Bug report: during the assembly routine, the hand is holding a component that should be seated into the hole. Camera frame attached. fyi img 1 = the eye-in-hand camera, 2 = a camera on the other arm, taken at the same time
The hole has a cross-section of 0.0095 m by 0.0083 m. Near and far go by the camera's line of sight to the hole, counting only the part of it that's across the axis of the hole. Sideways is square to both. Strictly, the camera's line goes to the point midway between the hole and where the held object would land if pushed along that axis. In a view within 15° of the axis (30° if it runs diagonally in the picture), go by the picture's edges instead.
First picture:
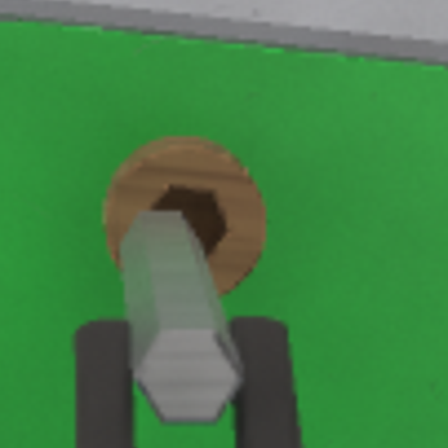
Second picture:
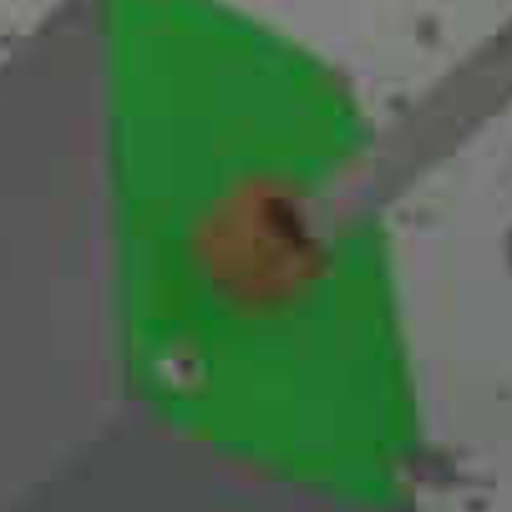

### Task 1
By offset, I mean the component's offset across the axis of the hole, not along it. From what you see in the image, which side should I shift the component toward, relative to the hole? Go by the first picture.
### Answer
The right
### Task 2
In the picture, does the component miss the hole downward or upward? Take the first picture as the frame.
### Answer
It misses downward in the picture.
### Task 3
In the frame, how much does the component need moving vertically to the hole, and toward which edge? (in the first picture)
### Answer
1.4 mm, toward the top edge
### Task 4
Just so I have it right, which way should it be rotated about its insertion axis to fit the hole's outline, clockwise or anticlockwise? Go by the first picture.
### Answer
Clockwise
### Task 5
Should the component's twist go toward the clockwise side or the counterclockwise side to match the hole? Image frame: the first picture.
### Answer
clockwise
